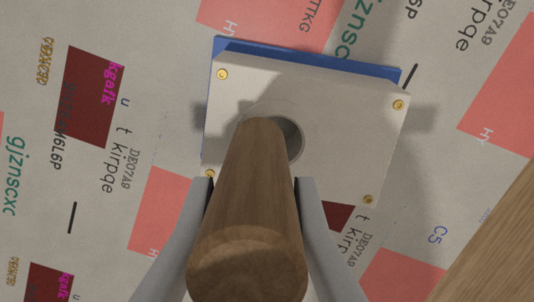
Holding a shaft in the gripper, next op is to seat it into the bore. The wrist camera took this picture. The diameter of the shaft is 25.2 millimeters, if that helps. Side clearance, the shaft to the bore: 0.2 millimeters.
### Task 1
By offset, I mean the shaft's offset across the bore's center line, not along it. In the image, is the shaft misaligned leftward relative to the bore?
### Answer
Yes
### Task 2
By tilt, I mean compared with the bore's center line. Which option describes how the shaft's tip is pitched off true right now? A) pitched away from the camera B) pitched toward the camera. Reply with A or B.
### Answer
A
